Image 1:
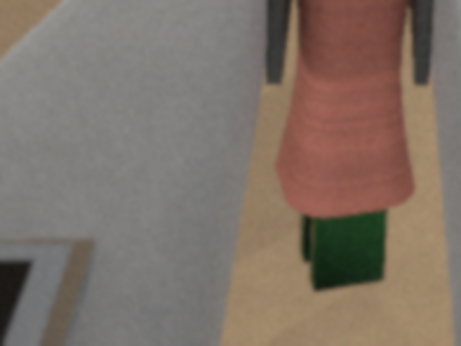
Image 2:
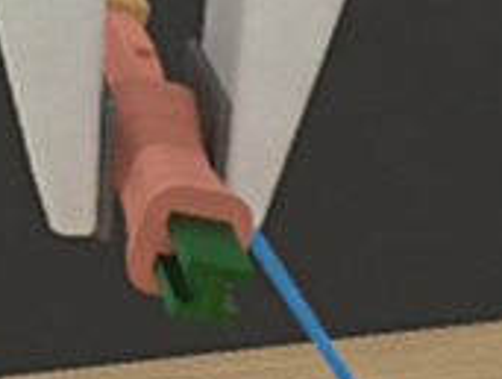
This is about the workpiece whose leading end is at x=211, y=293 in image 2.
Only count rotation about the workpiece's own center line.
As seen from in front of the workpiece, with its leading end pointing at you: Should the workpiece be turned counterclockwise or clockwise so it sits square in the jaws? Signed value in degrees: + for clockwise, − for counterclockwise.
-14
